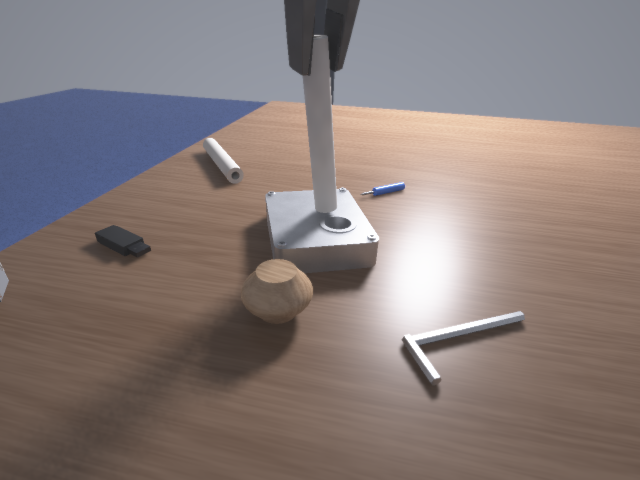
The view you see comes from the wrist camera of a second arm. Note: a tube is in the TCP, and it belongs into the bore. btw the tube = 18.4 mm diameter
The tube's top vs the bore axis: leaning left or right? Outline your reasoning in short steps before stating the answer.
Tip at (326, 207)
50 mm back along its center line: (321, 148)
If it were straight, that would be at (328, 146)
The difference has a component of 6.5 px left
At about 1.34 px/mm, that's 6.5 / 1.34 = 4.9 mm
Its top leans asin(4.9 / 50) = 6° that way, so its tip points right
=> left
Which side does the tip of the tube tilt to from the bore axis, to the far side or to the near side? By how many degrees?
far side, 5°
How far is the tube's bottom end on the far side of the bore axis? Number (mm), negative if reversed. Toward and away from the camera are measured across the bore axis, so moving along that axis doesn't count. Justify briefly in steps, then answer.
Tip at (326, 207), bore at (337, 222)
Gap along the axis ≈ 3.1 mm
Pushed straight in, it lands at (326, 210)
Its miss has a component of 11.8 px to the far side
Scale that way ≈ 0.57 px/mm
Offset = 11.8 / 0.57 = 20.7 mm
=> 20.7
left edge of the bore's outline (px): (324, 222)
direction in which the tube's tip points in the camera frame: [0.07, 0.81, 0.58]
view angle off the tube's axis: 60°
